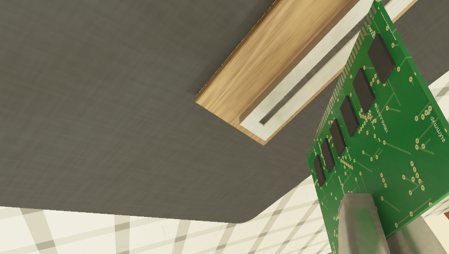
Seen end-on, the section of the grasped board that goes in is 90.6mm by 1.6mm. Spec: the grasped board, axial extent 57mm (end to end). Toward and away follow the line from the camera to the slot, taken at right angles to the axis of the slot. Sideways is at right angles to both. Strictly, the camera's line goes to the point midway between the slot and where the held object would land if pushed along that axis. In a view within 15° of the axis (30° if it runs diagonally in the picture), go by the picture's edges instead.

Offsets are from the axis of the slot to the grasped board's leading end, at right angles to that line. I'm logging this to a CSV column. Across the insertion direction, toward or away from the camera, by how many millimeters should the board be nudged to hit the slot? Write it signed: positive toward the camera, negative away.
3
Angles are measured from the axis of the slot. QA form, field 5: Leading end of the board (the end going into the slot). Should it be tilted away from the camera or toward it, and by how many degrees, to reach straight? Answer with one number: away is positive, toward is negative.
20.3°
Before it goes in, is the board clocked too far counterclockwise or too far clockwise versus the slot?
counterclockwise
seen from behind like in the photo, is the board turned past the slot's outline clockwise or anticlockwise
anticlockwise
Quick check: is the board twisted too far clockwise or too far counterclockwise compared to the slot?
counterclockwise
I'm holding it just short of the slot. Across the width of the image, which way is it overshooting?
To the left.
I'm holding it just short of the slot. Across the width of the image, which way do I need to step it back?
To the right.
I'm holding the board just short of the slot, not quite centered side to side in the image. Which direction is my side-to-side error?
Leftward.
